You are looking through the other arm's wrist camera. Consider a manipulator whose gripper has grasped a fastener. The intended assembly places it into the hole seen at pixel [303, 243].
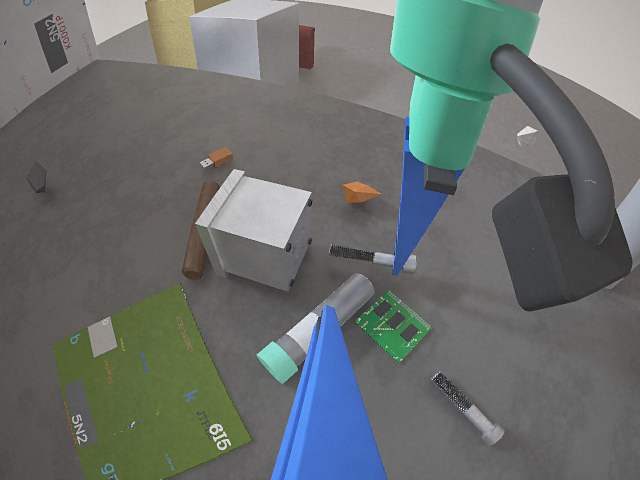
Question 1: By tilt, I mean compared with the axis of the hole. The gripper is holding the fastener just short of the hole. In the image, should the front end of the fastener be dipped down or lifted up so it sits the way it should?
up
